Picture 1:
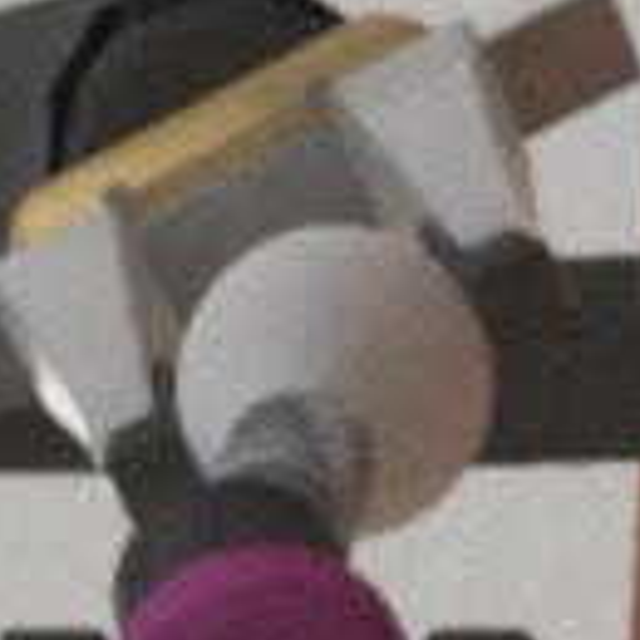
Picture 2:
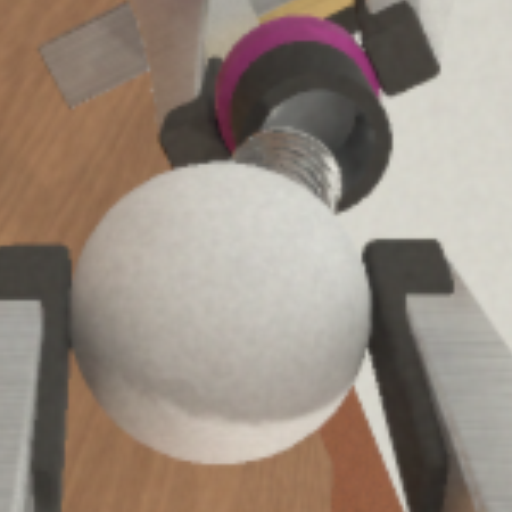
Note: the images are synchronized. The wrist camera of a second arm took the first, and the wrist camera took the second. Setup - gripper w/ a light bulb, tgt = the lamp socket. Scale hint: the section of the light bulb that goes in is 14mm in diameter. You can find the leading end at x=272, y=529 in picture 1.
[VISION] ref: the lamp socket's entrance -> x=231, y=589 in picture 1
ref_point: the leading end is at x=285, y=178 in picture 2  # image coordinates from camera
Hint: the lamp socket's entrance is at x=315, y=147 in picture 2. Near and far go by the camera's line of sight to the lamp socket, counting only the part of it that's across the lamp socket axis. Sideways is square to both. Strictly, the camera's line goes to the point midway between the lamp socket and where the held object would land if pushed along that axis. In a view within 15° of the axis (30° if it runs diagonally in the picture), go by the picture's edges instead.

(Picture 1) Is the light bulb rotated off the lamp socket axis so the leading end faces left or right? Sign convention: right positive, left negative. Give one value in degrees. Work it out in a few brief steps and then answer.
Leading end at x=272, y=529
30 mm back along its center line: x=331, y=393
If it were straight, that would be at x=227, y=407
The difference has a component of 102.3 px right
At about 10.45 px/mm, that's 102.3 / 10.45 = 9.8 mm
Its rear end leans asin(9.8 / 30) = 19° that way, so its leading end points left
Final answer: -19

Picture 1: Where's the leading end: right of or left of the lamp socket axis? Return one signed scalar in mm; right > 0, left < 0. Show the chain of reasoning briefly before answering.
Leading end at x=272, y=529, lamp socket at x=231, y=589
Gap along the axis ≈ 8.6 mm
Pushed straight in, it lands at x=288, y=572
Its miss has a component of 59.8 px right
Scale that way ≈ 12.6 px/mm
Offset = 59.8 / 12.6 = 4.7 mm
Final answer: 4.7
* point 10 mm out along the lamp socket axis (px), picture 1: x=216, y=539
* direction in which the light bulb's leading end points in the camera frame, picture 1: [-0.24, 0.51, -0.82]
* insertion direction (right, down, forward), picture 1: [0.09, 0.48, -0.87]
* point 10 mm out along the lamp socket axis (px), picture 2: x=326, y=175
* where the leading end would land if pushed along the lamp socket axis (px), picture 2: x=277, y=154

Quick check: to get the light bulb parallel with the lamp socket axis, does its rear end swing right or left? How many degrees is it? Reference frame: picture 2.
right, 19°

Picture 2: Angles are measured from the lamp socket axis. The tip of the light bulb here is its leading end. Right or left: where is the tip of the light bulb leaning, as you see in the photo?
right
